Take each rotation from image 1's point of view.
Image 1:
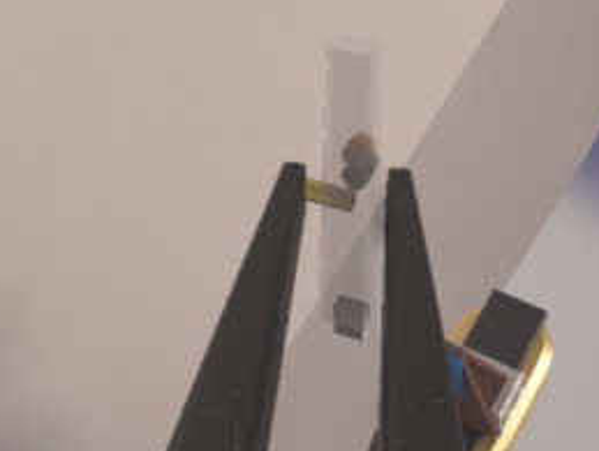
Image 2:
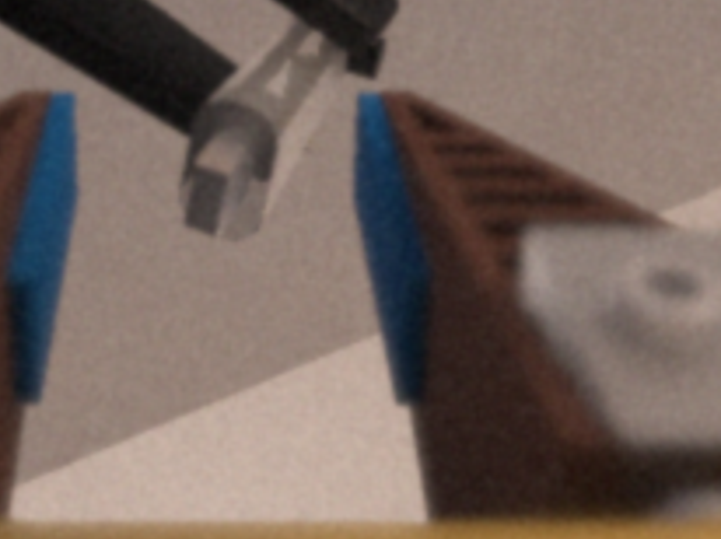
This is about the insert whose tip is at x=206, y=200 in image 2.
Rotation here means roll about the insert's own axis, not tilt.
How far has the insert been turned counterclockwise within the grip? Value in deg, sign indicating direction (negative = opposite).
-19.8
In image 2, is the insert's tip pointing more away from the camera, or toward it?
toward
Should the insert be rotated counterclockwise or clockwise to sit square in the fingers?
counterclockwise
